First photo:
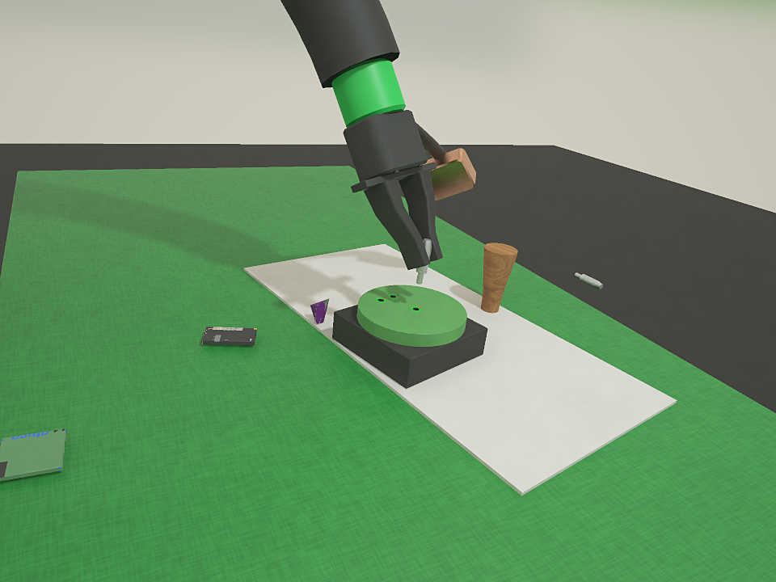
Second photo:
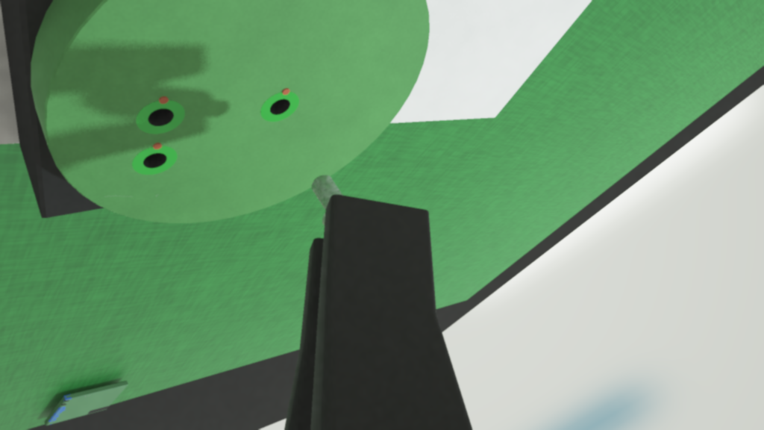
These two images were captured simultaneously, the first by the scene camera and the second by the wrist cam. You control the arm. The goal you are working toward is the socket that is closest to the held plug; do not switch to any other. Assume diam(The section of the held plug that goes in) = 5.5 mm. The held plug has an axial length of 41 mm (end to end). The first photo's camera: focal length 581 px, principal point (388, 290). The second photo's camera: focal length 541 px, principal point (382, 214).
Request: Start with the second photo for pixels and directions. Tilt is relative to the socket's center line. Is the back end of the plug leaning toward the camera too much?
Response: Yes
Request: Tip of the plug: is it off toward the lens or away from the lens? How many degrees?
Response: Away from the lens, 6°
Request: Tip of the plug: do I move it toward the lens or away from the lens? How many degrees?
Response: Toward the lens, 6°
